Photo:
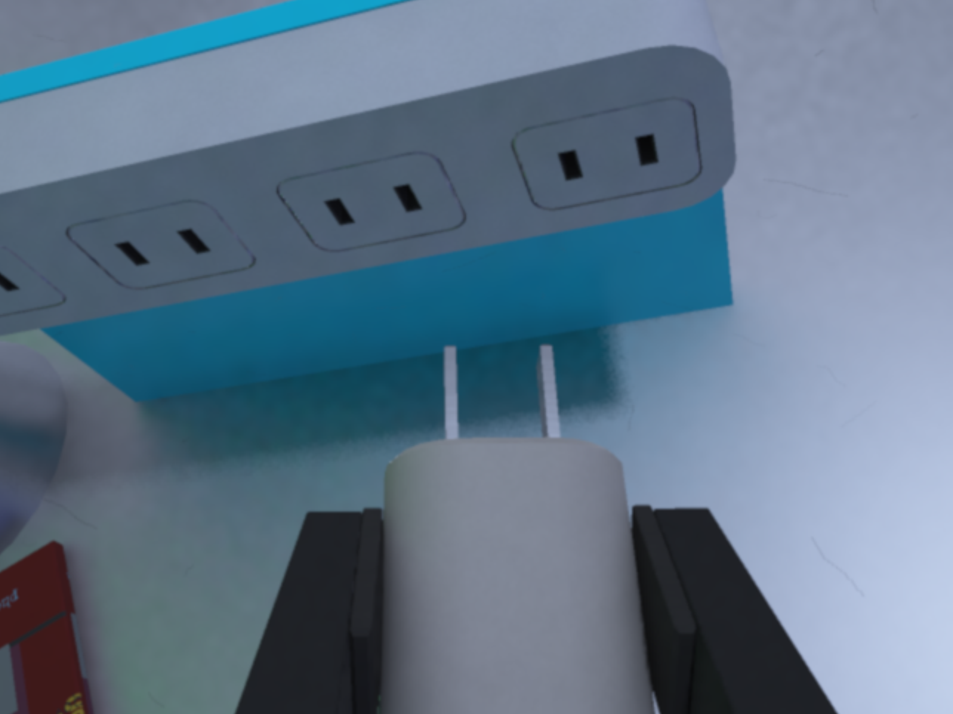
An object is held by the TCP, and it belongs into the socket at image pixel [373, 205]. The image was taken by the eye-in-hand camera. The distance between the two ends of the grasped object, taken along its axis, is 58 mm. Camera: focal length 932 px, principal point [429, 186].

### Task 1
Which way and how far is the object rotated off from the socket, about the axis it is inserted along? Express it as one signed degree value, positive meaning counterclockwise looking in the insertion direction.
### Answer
-16°
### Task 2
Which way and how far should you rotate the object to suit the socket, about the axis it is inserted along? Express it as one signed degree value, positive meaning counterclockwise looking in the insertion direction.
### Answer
+16°
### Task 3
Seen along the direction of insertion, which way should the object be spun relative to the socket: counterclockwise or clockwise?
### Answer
It should be spun counterclockwise.
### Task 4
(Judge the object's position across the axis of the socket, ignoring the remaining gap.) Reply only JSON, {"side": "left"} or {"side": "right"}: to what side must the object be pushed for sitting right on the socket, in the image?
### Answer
{"side": "left"}
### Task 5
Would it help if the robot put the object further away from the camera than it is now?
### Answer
Yes
